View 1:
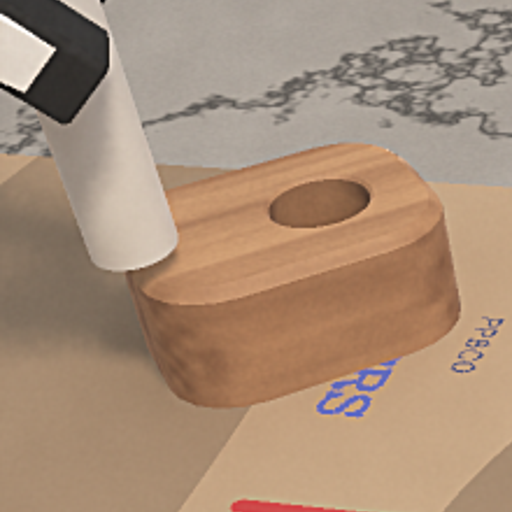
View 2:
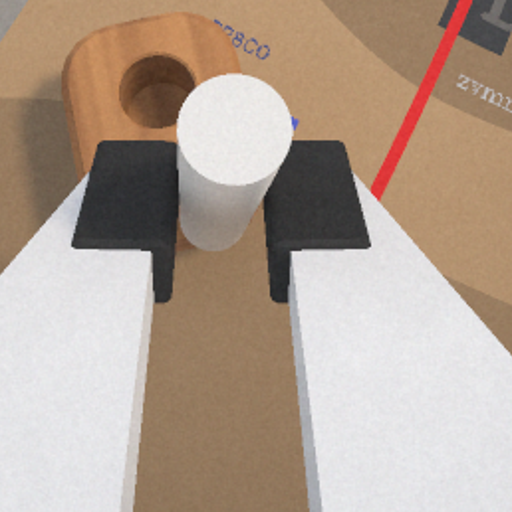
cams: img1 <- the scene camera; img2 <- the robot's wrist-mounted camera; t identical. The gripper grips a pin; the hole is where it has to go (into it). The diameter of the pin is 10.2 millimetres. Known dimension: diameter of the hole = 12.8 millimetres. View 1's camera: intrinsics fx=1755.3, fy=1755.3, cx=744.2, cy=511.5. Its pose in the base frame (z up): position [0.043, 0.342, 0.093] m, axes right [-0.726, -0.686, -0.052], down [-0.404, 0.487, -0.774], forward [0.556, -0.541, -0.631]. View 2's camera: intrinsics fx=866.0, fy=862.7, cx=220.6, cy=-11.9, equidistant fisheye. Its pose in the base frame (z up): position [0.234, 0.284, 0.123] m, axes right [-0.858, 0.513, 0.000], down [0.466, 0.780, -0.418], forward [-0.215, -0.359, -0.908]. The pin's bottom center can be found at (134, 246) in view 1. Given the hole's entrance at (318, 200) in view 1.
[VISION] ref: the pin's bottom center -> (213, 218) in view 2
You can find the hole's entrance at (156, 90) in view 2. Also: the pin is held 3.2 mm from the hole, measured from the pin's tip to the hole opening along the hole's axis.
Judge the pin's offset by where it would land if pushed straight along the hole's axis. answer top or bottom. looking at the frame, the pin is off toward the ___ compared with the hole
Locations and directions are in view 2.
bottom
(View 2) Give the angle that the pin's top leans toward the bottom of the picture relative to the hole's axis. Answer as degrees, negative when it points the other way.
+2
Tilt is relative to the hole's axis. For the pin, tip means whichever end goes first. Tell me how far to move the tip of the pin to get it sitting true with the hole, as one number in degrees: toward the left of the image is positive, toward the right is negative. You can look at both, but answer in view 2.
-2°
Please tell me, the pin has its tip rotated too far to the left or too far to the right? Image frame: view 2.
Too far to the left.
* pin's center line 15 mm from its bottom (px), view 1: (94, 133)
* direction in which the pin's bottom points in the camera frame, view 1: [0.07, 0.74, 0.67]
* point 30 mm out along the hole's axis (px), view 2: (141, 20)
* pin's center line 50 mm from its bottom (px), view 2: (230, 148)
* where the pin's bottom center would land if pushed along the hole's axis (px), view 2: (213, 221)
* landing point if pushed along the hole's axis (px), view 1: (141, 269)
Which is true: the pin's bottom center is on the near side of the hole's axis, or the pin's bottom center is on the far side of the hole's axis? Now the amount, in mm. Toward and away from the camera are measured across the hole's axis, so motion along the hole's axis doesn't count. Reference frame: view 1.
near side, 7.7 mm
